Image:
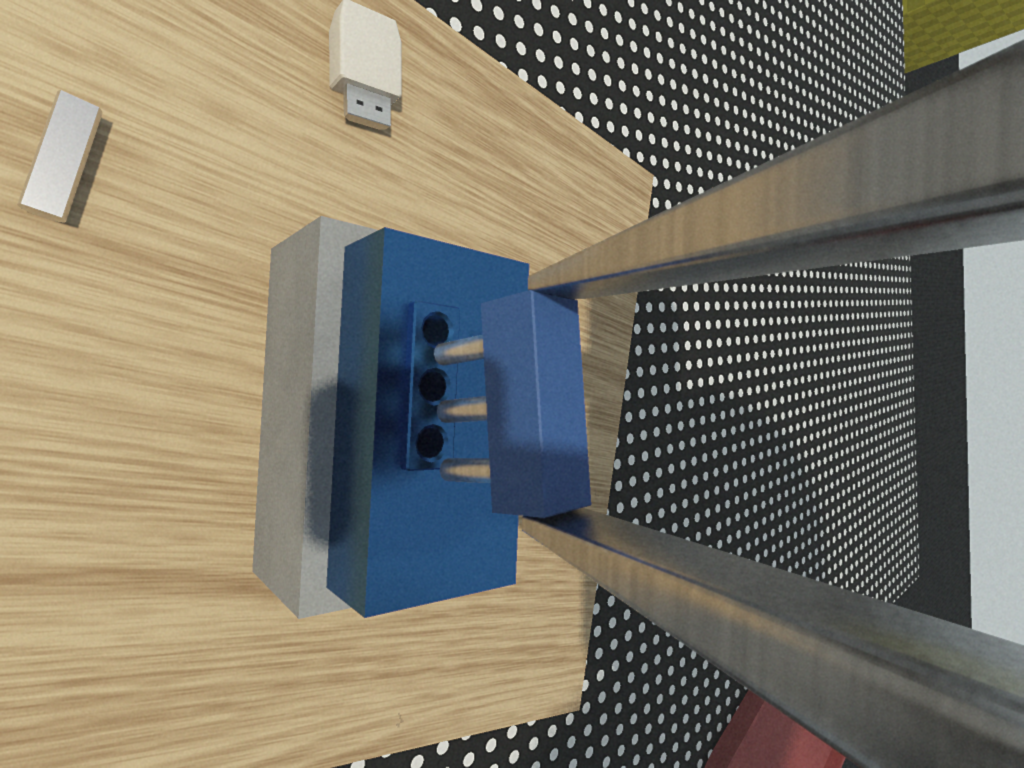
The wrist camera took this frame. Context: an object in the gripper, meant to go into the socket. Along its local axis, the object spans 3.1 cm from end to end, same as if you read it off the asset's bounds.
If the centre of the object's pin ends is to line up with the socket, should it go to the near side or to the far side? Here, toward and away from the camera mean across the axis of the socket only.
near side
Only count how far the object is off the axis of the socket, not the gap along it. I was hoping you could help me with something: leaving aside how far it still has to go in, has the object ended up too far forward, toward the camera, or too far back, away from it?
back
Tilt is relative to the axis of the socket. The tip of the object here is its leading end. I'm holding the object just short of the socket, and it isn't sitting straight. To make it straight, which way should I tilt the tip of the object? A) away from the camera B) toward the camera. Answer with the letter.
A
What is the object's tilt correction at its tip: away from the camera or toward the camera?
The tip needs 8° away from the camera.
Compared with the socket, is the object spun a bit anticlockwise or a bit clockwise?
anticlockwise
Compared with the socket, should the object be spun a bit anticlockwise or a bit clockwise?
clockwise
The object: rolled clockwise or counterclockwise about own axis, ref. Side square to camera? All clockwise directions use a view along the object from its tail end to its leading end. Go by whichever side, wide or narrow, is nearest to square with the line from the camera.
clockwise
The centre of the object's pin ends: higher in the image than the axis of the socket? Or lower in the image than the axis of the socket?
lower
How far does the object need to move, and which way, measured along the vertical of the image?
5.2 mm toward the top
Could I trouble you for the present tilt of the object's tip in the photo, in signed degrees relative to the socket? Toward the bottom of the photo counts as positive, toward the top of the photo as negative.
+6°
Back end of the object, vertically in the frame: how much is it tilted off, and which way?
6°, up
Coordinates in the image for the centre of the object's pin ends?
[445, 411]
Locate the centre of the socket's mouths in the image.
[435, 386]
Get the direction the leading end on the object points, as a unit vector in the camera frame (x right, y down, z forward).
[-0.73, 0.09, 0.67]
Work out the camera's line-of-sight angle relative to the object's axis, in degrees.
40
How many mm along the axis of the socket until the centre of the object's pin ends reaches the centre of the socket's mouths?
3.4 mm
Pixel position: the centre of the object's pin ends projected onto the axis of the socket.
[443, 386]
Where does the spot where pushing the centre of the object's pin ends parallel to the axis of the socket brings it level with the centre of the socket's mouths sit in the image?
[437, 411]
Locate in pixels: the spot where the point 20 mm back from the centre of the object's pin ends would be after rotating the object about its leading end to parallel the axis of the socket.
[505, 416]
